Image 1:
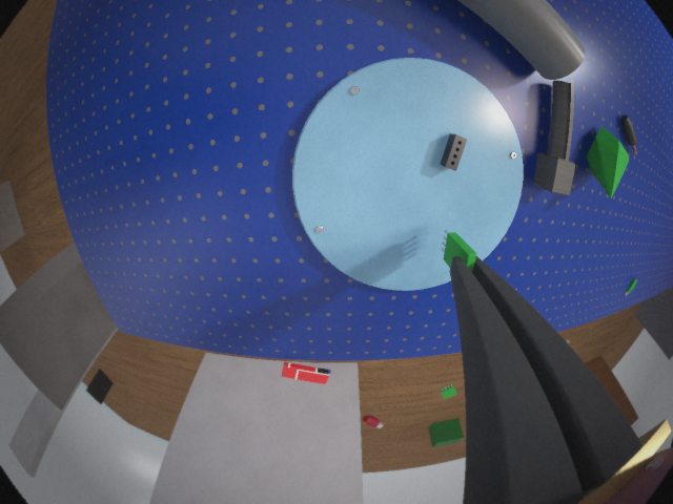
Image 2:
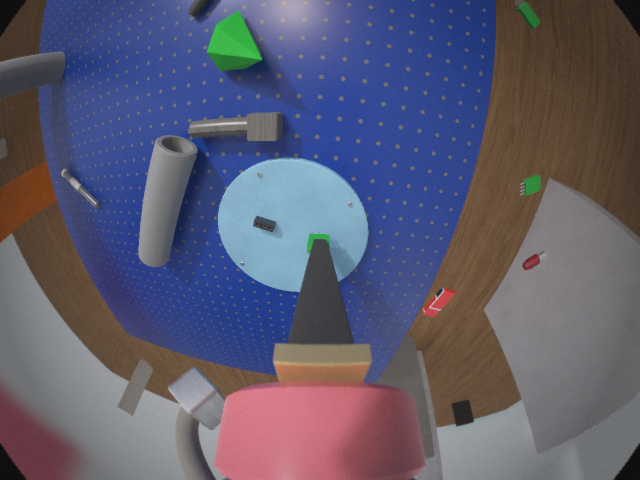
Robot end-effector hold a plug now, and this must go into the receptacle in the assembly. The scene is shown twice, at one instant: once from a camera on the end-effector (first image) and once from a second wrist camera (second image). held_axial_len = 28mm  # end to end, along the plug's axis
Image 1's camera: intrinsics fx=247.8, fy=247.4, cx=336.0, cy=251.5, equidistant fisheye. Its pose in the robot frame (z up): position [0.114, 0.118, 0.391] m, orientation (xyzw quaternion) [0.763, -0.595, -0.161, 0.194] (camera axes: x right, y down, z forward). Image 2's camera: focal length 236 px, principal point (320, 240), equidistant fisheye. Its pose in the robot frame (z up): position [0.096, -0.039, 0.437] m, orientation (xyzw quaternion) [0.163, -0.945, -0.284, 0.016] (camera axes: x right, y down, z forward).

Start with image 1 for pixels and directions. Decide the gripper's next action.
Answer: Tilt the plug's back end 5° to the left, pivoting on its tip. Twist it 18° clockwise, as seen from its back end. Shift the plug 44.8 mm toward the top of the picture. Then slide it straight in.
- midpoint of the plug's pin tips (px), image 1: (443, 239)
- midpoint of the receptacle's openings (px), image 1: (456, 153)
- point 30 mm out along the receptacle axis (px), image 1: (490, 164)
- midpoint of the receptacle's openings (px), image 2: (263, 226)
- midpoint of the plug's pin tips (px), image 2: (319, 232)
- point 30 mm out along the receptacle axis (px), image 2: (252, 247)
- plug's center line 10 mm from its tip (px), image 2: (319, 238)
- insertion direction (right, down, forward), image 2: [0.06, -0.54, 0.84]
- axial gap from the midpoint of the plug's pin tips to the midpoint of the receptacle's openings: 1.3 mm
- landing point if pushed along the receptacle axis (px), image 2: (319, 231)
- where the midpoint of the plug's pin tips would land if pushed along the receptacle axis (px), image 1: (442, 238)
